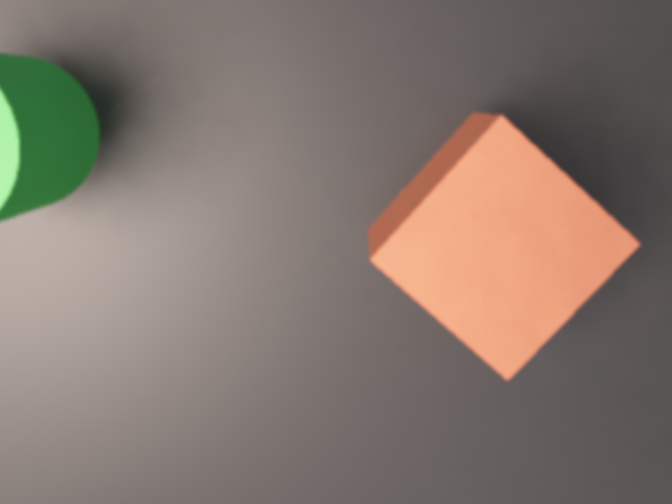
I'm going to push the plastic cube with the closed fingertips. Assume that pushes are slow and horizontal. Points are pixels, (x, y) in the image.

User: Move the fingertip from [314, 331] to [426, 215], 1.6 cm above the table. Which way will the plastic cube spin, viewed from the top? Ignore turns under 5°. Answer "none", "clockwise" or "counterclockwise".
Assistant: clockwise
